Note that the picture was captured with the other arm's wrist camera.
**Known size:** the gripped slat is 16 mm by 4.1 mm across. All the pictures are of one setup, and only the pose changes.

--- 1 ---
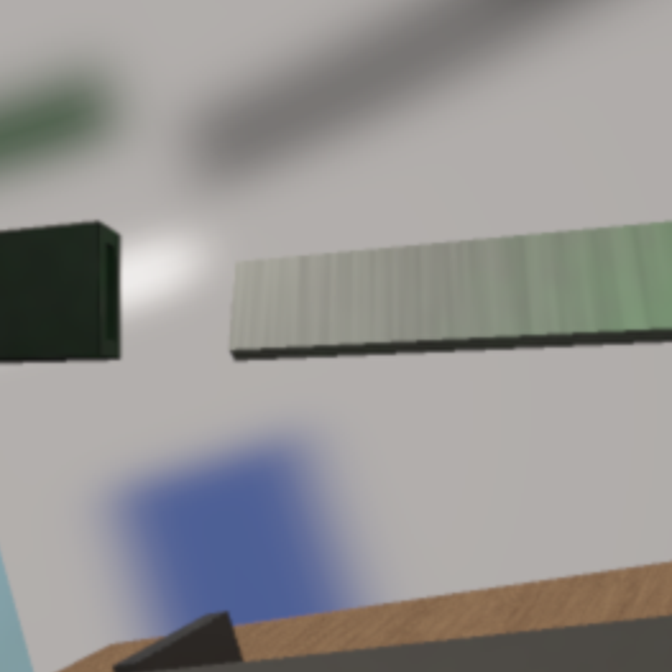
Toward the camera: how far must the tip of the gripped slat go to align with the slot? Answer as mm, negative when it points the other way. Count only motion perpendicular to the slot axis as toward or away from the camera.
-0.7
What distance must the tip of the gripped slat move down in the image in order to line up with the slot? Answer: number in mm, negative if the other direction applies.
-4.2
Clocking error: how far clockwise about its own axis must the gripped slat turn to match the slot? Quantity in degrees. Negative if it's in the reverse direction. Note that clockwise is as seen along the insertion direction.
-23

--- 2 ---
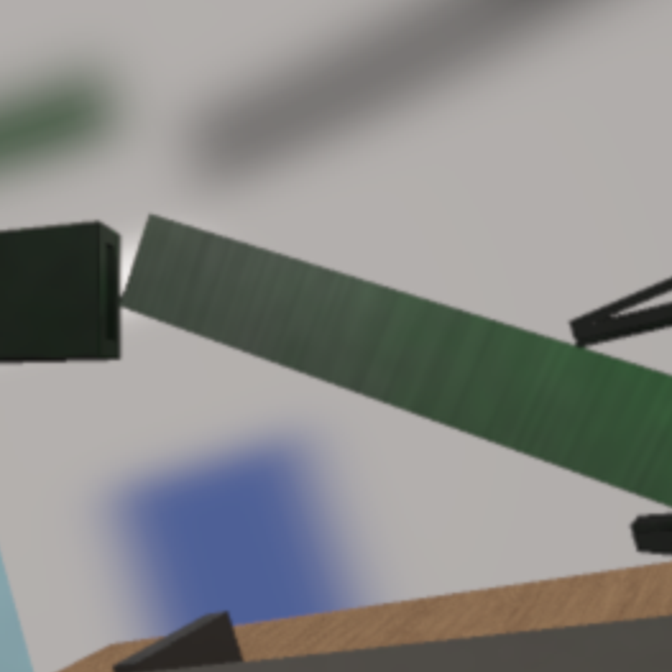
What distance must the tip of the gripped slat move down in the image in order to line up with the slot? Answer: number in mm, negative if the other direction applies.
4.9
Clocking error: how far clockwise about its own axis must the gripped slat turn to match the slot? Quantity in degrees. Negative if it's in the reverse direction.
5

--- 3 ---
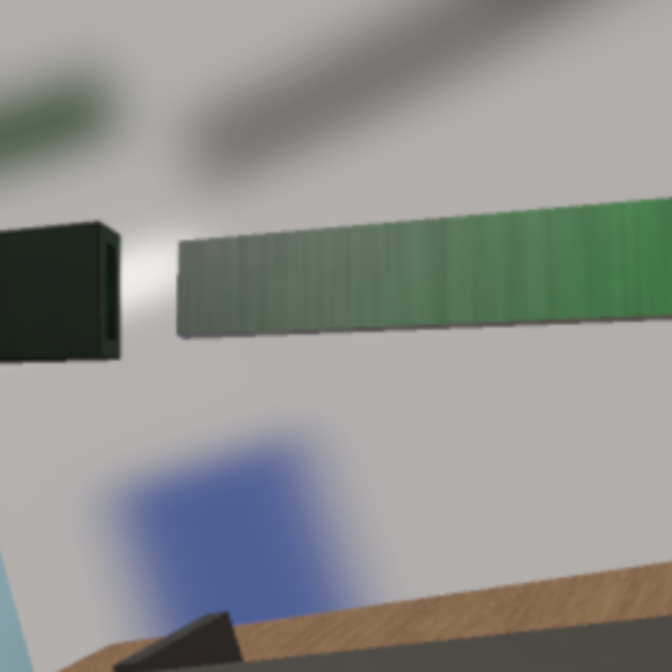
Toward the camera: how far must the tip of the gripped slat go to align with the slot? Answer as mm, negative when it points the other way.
3.1
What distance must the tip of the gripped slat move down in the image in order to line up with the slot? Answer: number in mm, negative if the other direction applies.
-0.4
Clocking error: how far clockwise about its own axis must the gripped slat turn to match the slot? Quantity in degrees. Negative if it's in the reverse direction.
-5

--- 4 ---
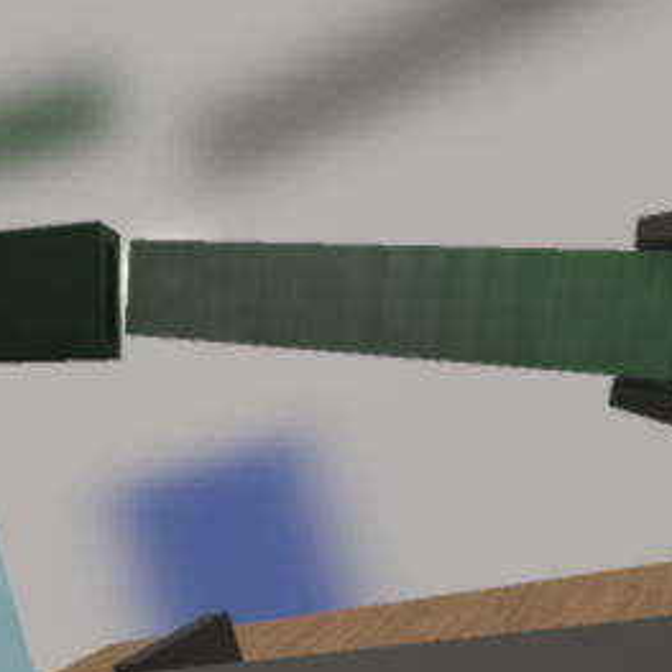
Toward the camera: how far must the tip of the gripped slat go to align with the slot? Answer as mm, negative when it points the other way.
1.7
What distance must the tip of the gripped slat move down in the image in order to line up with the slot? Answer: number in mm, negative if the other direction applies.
0.6
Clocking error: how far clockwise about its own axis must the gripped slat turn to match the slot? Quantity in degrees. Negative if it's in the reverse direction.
8

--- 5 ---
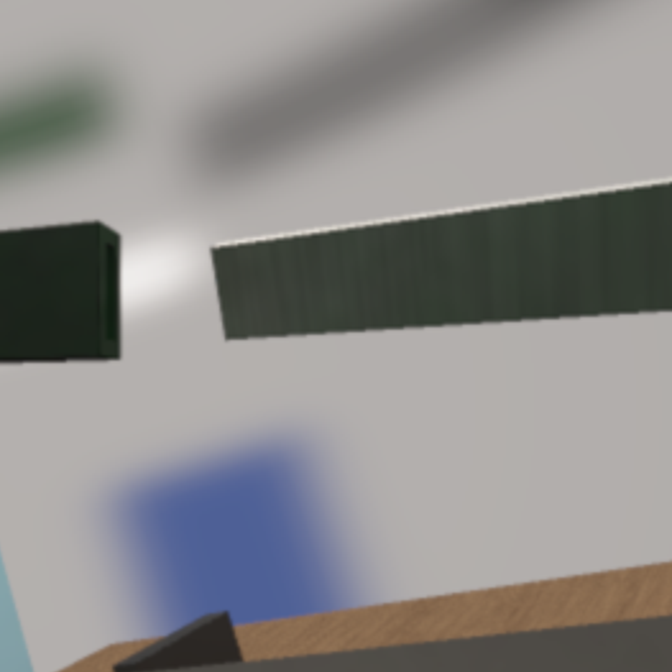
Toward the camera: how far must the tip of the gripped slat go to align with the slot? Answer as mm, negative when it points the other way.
6.2
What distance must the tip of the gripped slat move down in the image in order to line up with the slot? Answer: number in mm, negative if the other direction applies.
-1.1
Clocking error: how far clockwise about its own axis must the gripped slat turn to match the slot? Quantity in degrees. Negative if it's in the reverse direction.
20

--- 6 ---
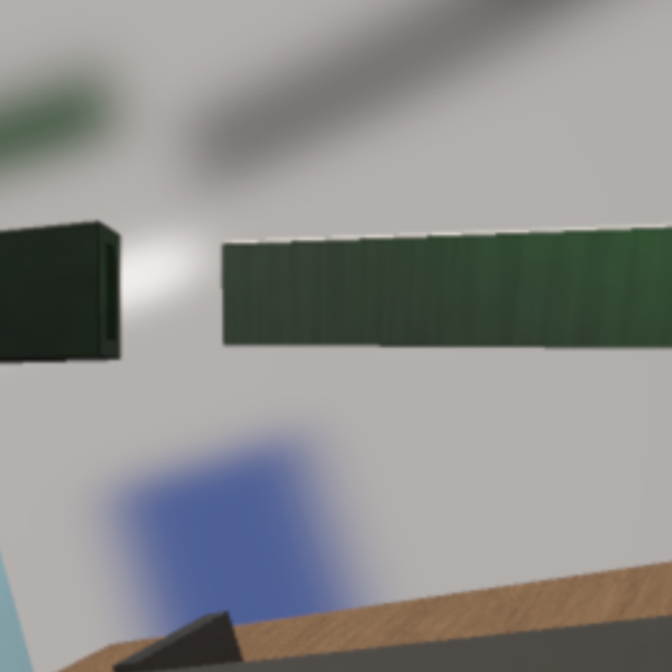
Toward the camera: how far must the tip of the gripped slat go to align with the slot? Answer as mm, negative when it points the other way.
-2.2
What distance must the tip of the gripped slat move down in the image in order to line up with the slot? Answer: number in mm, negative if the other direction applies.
-1.3
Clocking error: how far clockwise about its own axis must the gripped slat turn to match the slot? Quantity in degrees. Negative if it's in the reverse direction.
17

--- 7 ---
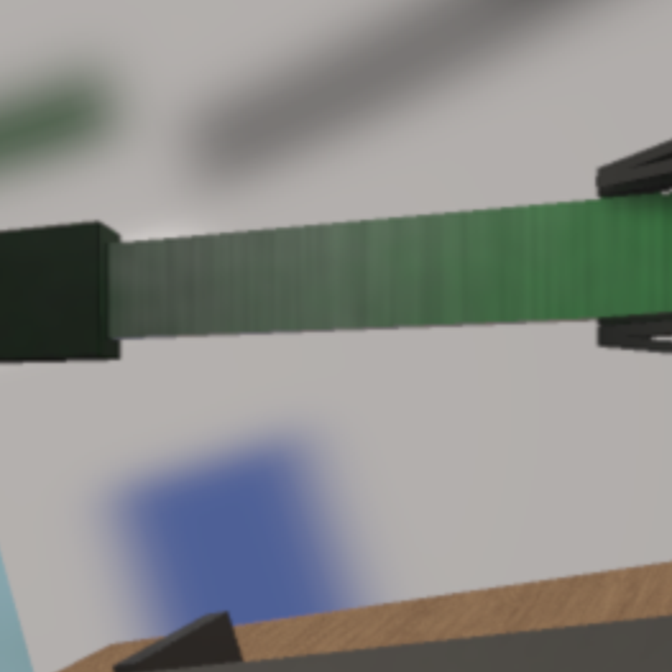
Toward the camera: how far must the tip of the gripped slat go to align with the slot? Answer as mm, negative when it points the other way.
0.0
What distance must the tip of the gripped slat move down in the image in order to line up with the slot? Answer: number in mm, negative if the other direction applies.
0.0
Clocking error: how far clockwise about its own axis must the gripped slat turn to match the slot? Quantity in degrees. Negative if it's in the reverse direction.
0

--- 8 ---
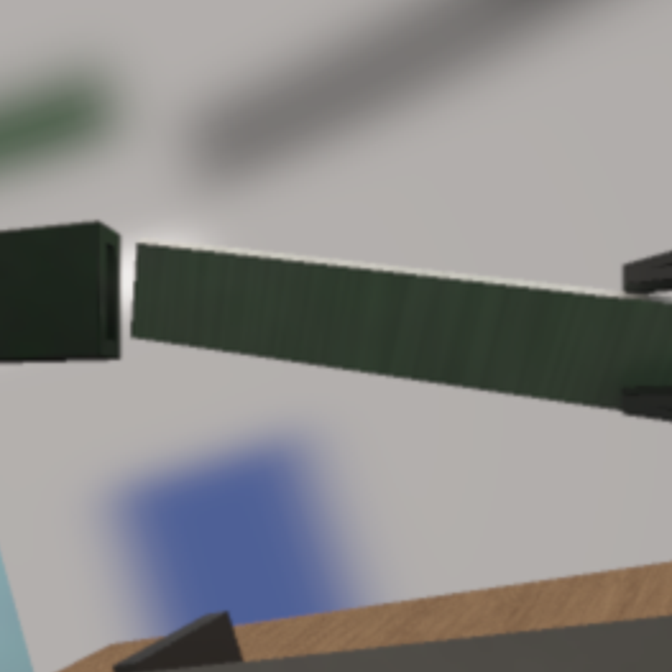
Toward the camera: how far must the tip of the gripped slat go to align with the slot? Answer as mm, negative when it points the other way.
-2.4
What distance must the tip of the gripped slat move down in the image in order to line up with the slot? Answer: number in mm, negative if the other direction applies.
0.4
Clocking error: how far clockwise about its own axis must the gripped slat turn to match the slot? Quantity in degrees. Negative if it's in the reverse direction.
21
